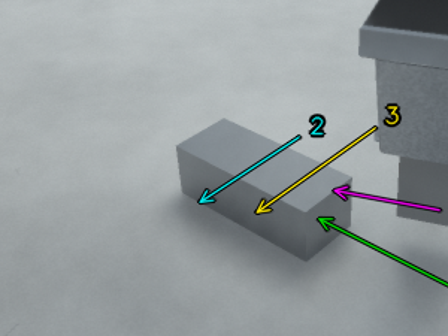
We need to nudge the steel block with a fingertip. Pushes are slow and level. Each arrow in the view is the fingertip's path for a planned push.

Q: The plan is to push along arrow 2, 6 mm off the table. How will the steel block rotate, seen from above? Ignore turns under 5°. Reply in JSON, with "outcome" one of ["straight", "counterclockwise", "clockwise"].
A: {"outcome": "counterclockwise"}
